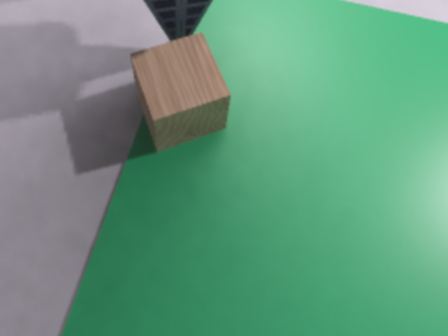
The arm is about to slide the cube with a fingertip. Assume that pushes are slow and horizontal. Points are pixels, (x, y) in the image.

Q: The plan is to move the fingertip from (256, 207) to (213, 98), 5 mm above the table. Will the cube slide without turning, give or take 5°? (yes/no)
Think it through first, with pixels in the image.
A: In the image, it goes mostly up.
The center of mass is at (179, 92). Projected to the push's height, it's at (180, 105).
The push's line passes right of the center of mass.
Pushing up, right of the center of mass, turns it counterclockwise.
Answer: no
